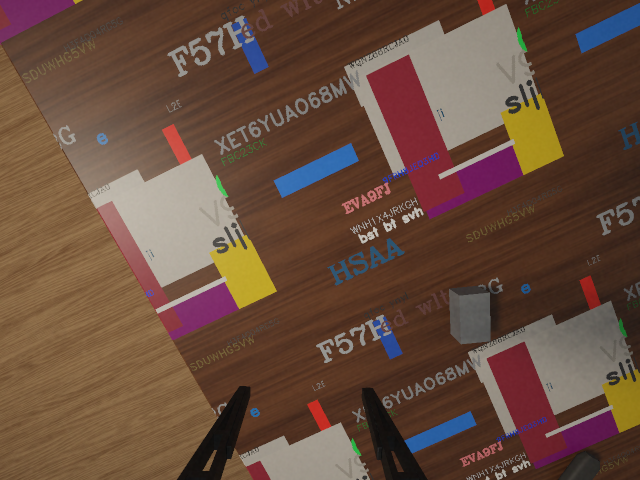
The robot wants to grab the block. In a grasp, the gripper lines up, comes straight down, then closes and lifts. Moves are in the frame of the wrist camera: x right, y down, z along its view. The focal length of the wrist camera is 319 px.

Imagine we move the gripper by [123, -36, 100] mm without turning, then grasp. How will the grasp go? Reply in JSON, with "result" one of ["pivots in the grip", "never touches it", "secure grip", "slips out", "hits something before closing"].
{"result": "never touches it"}
